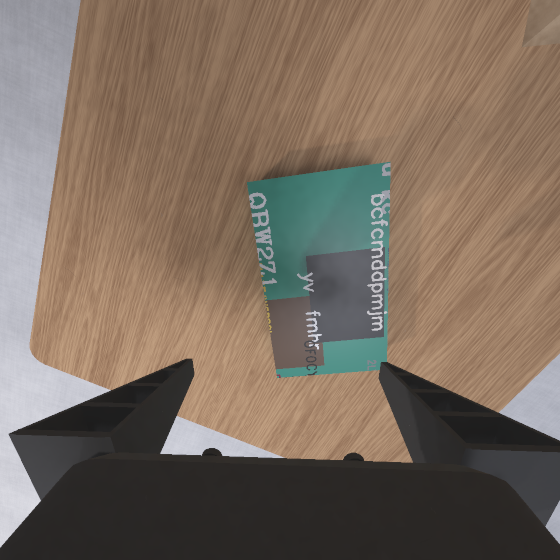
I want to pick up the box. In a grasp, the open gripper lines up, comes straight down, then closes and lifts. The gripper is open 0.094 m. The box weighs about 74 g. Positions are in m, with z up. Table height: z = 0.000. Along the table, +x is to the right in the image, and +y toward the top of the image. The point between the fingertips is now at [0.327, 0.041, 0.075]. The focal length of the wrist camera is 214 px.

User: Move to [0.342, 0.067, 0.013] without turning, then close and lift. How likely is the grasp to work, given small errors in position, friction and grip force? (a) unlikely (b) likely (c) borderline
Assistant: a

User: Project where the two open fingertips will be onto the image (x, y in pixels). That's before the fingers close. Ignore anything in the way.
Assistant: [244, 282] and [371, 283]

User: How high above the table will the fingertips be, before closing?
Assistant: 0.013 m

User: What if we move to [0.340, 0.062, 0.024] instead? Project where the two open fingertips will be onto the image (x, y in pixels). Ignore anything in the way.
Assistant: [239, 293] and [374, 294]

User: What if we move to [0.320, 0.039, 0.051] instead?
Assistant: [198, 342] and [351, 345]
